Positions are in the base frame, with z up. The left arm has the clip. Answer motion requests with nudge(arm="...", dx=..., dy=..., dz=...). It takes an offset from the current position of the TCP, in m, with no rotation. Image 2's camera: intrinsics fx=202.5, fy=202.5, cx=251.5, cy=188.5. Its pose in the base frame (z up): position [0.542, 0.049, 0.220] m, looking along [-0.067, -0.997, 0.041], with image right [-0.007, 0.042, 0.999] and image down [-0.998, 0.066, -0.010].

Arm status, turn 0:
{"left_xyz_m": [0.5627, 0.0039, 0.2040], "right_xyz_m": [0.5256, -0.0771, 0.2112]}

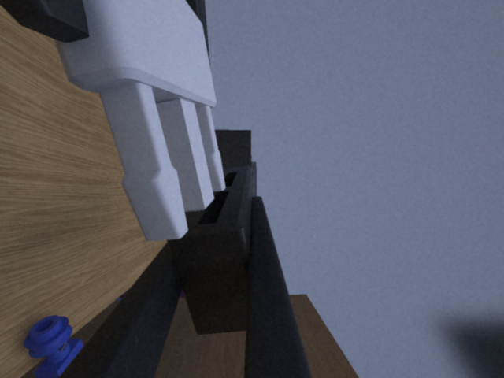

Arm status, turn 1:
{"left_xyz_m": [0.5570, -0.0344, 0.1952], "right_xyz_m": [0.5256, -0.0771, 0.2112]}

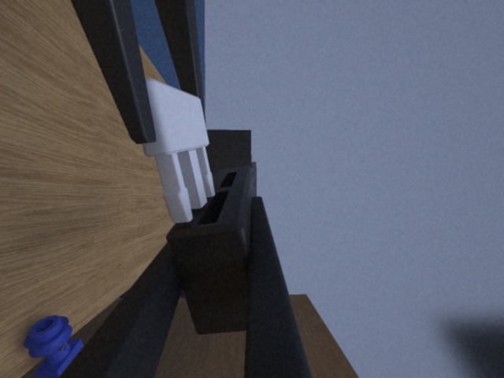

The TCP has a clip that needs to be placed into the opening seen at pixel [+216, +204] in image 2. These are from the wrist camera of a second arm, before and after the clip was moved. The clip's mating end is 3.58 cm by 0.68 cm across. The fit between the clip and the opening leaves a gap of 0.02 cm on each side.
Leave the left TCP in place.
nudge(arm="left", dx=0.0000, dy=0.0000, dz=0.0000)
